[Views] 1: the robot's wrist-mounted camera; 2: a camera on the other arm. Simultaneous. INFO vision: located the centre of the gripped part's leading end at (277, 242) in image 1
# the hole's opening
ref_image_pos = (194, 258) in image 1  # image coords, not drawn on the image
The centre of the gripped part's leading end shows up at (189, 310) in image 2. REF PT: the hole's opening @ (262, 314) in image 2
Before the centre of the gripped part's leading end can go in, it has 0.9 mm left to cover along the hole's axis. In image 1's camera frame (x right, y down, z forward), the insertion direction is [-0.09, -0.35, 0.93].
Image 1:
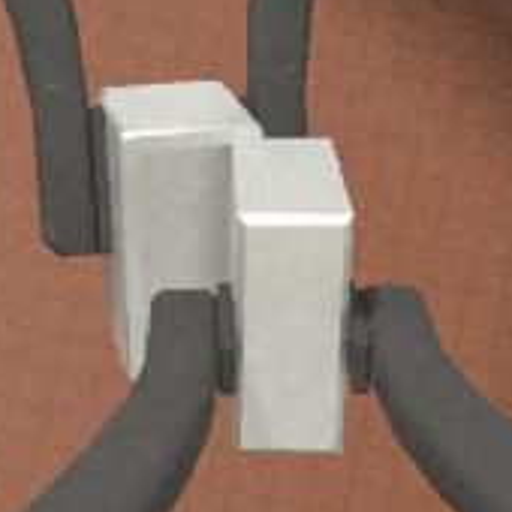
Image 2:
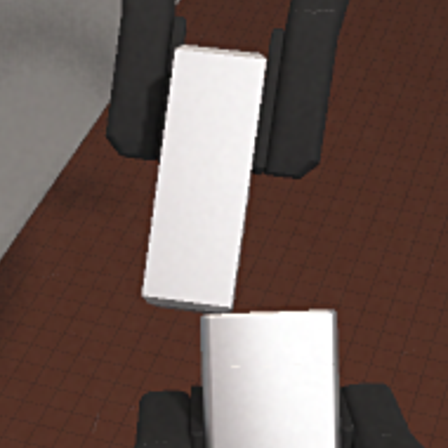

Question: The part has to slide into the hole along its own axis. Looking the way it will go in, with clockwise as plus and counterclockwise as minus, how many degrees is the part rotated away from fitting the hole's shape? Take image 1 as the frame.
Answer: +2°

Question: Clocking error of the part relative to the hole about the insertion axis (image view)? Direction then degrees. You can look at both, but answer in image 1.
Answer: CW 2 deg

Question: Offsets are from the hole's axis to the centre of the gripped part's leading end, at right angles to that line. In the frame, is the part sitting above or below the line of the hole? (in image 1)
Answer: Above

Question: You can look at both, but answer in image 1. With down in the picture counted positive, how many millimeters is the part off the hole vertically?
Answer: -1.9 mm

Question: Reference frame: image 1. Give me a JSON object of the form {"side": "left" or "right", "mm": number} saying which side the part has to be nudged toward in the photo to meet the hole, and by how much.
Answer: {"side": "left", "mm": 9.5}

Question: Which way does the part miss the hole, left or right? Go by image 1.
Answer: right

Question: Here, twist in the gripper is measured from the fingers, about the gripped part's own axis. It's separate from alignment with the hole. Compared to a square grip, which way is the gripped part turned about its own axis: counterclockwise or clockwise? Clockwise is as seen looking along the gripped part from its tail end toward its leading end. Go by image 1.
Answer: clockwise

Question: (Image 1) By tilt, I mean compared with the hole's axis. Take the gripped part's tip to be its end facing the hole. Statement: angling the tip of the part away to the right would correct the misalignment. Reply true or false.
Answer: false

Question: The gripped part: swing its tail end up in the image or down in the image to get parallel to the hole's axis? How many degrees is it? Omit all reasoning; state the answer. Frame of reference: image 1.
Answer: 0°

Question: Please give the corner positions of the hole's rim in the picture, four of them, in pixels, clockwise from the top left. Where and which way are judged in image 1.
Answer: (138, 151), (245, 143), (246, 359), (145, 367)

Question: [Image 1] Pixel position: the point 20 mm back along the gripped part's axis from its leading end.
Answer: (285, 300)

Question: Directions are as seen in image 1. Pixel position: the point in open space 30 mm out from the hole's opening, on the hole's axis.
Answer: (245, 351)

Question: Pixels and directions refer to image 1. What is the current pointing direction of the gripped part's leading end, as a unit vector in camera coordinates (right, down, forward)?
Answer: [0.08, -0.36, 0.93]

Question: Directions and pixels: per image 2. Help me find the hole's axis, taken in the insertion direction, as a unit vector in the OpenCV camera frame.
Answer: [0.04, 1.00, 0.07]

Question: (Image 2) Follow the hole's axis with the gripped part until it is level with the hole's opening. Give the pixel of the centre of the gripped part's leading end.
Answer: (189, 317)

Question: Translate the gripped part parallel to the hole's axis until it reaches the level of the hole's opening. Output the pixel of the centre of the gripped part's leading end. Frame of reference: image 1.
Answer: (275, 240)
